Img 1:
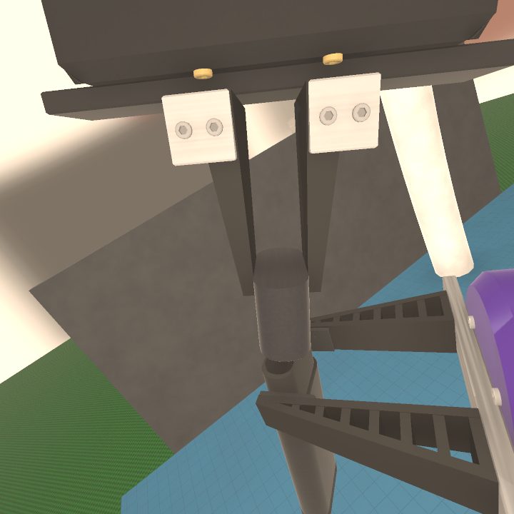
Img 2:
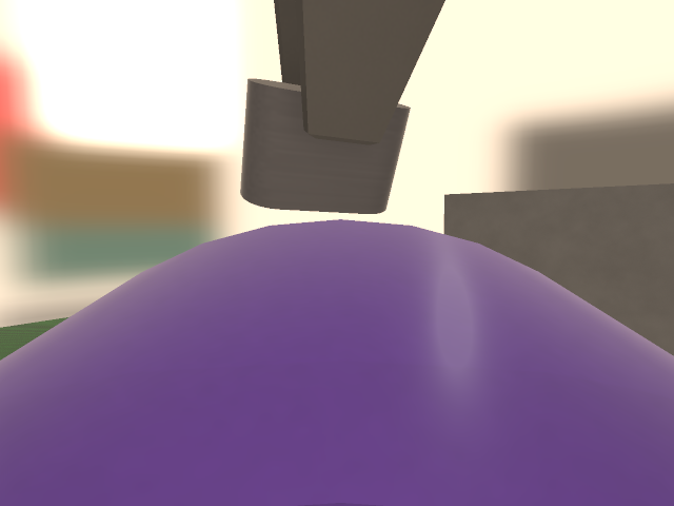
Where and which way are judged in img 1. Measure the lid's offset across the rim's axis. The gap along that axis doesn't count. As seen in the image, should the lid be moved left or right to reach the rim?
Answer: Left
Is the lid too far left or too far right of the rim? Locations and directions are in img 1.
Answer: right
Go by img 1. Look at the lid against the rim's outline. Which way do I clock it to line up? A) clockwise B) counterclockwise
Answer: A
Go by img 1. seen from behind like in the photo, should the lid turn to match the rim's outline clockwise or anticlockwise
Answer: clockwise
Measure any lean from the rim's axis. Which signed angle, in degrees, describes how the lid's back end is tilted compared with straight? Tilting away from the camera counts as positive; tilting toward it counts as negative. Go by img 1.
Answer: +7.4°
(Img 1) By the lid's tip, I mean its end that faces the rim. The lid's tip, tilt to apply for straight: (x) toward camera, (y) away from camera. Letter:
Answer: y
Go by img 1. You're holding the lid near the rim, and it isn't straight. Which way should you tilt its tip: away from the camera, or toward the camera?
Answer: away
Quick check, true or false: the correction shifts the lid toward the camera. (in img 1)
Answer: False
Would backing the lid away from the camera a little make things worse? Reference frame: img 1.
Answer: No
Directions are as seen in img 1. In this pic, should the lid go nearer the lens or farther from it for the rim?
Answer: Farther
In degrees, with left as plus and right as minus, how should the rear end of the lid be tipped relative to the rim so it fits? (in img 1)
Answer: +8.3°
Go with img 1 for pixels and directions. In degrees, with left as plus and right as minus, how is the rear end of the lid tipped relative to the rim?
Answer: -8.3°
